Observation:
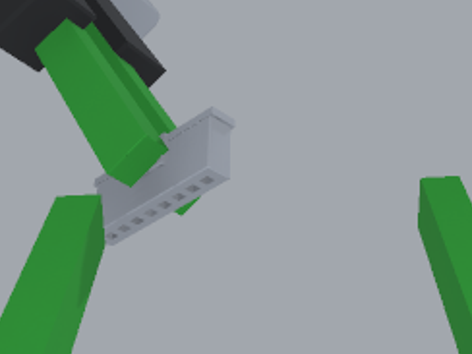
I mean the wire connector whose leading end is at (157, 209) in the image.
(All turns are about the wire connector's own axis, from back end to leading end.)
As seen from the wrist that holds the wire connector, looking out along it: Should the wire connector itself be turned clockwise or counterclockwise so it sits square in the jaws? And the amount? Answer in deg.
counterclockwise, 11°
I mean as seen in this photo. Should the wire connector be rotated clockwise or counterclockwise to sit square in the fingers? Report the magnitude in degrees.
clockwise, 11°
